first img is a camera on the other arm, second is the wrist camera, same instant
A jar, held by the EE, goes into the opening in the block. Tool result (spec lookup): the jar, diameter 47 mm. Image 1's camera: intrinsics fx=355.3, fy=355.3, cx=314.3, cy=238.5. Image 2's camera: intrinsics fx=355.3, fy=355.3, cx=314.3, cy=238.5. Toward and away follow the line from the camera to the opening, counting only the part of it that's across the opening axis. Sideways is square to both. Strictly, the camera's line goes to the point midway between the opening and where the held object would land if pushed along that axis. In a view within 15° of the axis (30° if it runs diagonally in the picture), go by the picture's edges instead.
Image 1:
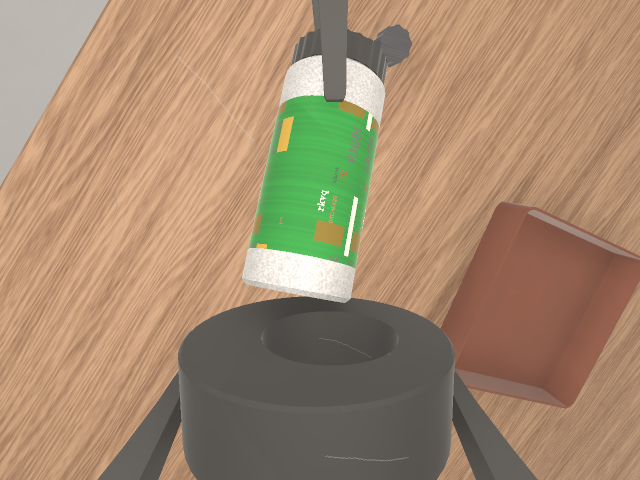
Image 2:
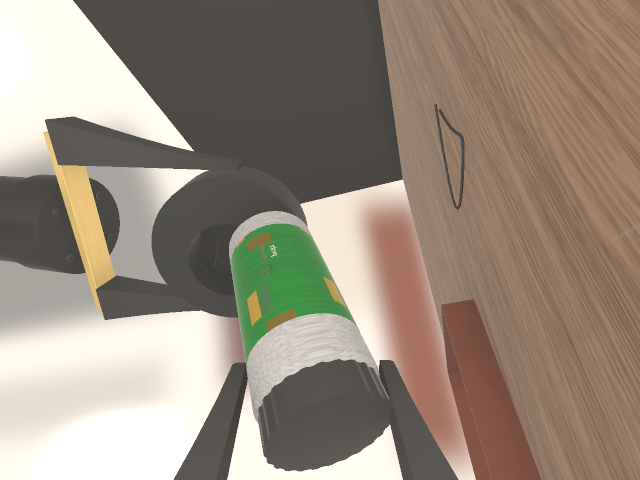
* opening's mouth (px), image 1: (329, 333)
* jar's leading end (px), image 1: (295, 293)
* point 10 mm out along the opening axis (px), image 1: (329, 306)
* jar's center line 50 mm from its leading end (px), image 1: (316, 182)
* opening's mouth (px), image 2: (228, 261)
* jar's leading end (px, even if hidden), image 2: (270, 245)
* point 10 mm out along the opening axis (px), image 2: (225, 269)
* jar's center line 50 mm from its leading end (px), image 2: (290, 306)
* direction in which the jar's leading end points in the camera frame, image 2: [-0.28, -0.55, 0.79]
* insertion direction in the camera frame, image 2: [-0.01, -0.40, 0.92]
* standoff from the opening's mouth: 7.1 mm
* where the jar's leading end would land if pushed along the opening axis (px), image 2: (271, 240)
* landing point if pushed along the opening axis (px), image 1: (295, 309)
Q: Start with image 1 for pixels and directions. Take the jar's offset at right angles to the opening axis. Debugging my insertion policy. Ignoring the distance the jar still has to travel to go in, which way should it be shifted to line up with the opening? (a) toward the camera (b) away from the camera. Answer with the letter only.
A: a
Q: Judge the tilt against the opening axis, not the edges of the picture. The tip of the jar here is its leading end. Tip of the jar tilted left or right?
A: Left
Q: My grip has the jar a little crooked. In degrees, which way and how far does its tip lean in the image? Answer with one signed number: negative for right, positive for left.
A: 11°
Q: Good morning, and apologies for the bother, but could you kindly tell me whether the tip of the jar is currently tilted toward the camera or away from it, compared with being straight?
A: Toward
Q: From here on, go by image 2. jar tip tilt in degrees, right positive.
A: -18
